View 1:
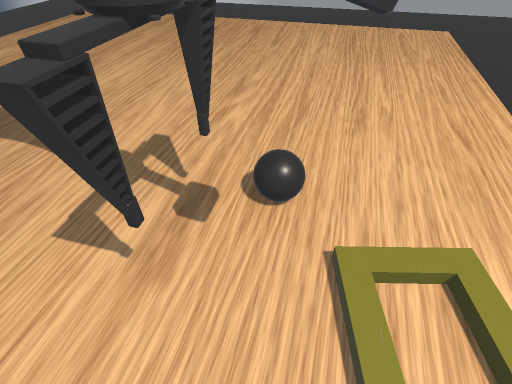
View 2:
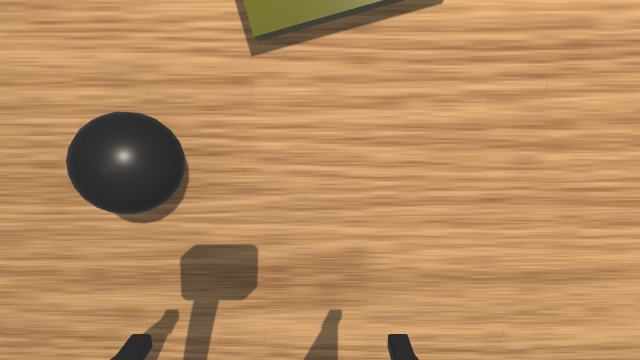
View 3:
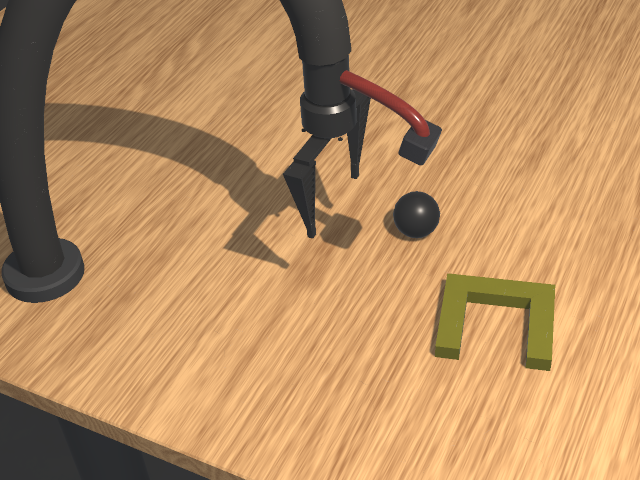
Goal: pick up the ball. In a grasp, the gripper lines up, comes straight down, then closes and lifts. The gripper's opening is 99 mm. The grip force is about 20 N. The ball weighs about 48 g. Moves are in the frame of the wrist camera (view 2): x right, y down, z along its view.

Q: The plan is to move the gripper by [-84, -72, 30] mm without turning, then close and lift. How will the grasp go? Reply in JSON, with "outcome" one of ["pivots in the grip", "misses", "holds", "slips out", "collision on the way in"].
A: {"outcome": "holds"}

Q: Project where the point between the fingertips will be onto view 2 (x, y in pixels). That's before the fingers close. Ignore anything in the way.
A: [114, 171]

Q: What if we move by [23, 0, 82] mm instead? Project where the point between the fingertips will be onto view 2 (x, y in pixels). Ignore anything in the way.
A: [322, 280]
